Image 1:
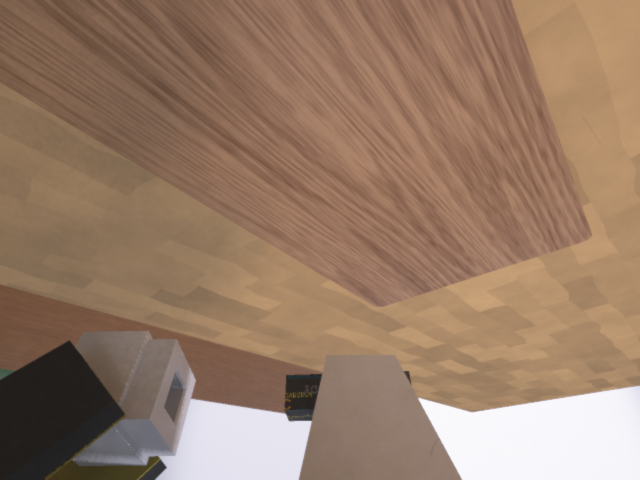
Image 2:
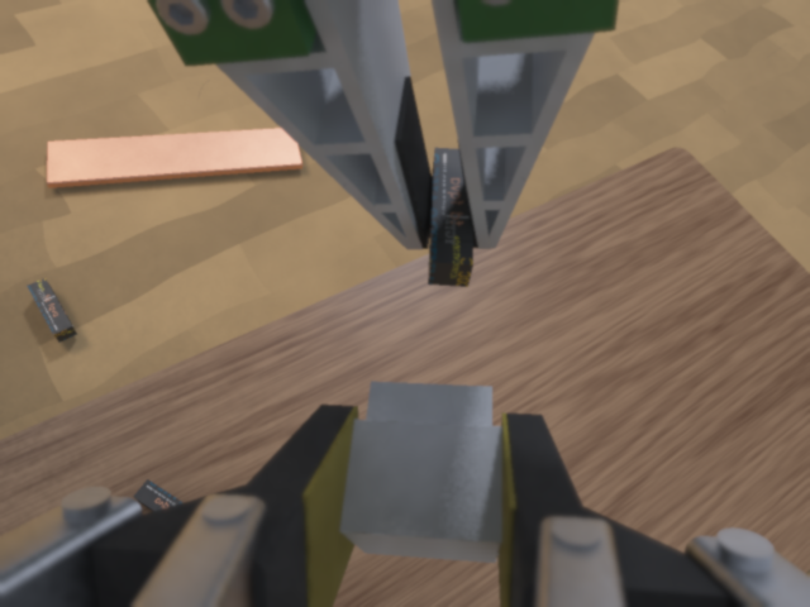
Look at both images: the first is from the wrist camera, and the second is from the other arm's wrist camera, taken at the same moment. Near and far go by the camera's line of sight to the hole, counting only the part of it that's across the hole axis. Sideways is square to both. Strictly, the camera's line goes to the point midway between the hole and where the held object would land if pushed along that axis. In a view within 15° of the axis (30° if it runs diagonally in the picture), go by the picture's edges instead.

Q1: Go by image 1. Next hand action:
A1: Turn the gripped peg 7.3° clockwise, as seen from its tail end. Move the gripped peg 0.7 mm toward the top of the picture and 1.3 mm nearer to the camera. Then slide it straight in.
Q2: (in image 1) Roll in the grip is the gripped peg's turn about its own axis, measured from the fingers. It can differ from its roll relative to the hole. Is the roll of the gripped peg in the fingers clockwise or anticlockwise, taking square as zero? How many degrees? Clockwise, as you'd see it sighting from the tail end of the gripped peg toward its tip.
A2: 12.4° anticlockwise
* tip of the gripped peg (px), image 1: (287, 398)
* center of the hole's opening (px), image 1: (176, 396)
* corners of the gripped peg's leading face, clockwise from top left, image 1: (286, 375), (290, 387), (288, 421), (284, 410)
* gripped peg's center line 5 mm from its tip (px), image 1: (307, 397)
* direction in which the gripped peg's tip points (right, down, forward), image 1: [-1.00, 0.05, 0.04]
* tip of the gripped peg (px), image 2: (450, 275)
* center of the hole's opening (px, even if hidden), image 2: (434, 405)
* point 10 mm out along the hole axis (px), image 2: (437, 354)
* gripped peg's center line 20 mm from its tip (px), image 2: (451, 197)
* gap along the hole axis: 27.7 mm
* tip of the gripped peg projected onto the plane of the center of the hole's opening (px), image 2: (442, 405)
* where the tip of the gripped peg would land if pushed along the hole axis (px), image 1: (177, 399)
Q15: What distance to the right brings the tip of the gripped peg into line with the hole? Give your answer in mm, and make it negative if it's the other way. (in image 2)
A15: -1.5
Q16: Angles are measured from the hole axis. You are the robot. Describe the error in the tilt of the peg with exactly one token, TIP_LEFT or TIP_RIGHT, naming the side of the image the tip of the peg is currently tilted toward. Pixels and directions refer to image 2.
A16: TIP_RIGHT
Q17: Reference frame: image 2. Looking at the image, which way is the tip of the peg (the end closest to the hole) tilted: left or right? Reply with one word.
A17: right
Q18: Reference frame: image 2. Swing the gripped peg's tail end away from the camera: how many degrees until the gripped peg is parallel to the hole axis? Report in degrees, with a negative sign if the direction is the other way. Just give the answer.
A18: -0.1
